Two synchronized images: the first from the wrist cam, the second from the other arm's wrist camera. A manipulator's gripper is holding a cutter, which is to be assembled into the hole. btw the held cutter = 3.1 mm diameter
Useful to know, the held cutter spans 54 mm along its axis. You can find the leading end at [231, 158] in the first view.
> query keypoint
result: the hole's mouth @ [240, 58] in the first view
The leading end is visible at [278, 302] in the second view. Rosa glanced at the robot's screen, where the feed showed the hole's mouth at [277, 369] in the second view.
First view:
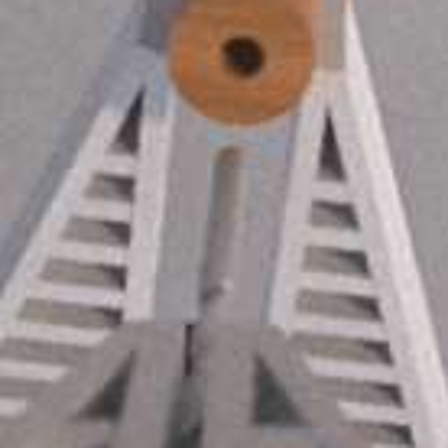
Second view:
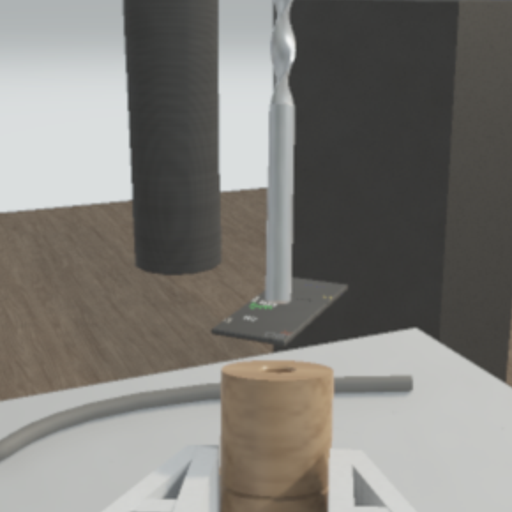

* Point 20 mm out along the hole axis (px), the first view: [229, 149]
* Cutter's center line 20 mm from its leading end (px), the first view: [219, 268]
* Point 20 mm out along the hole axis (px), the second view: [280, 216]
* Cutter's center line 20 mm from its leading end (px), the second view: [280, 139]
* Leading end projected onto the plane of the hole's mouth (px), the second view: [276, 378]
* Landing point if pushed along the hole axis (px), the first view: [236, 115]

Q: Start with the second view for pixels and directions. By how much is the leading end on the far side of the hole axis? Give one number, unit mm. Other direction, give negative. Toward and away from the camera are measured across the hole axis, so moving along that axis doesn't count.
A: -6.3

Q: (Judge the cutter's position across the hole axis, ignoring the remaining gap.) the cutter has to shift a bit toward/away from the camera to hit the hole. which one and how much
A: away, 6.3 mm
